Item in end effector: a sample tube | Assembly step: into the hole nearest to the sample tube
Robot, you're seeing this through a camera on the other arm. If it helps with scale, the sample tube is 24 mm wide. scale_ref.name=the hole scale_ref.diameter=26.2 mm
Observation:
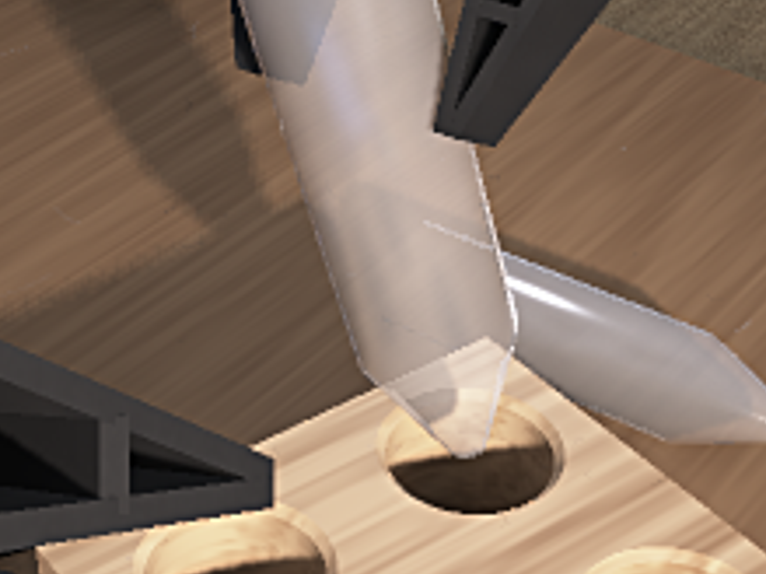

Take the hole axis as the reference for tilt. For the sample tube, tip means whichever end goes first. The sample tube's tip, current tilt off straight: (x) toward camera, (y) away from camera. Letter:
y

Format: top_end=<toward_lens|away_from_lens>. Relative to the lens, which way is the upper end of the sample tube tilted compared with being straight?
top_end=toward_lens

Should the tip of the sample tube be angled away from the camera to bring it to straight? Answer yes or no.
no

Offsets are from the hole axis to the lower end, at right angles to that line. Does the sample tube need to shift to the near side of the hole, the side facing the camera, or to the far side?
far

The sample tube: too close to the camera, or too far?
Too close

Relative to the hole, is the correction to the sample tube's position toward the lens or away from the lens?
Away from the lens

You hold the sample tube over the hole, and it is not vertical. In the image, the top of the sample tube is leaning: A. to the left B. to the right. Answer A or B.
A

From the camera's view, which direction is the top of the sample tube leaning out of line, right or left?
Left

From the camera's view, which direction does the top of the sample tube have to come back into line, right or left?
Right
